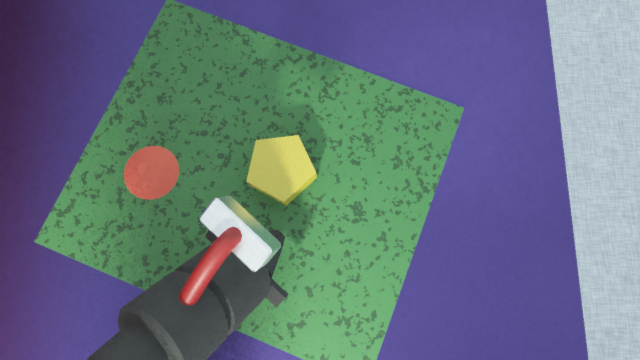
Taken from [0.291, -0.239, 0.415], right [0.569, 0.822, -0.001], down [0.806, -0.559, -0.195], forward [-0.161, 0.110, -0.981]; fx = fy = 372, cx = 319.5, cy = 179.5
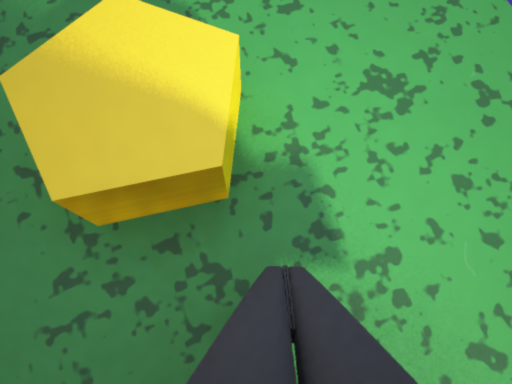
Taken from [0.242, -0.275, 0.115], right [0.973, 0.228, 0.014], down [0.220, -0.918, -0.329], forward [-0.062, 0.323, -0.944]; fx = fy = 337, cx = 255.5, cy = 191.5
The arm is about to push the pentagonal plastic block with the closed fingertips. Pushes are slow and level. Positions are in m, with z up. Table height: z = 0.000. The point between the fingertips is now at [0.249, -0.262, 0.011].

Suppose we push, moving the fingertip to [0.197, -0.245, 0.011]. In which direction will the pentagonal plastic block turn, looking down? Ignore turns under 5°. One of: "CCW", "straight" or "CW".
CW

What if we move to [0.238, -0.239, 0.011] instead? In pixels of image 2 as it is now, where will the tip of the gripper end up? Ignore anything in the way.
[266, 191]

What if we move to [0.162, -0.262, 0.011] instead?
[16, 207]

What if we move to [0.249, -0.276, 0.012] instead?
[275, 317]
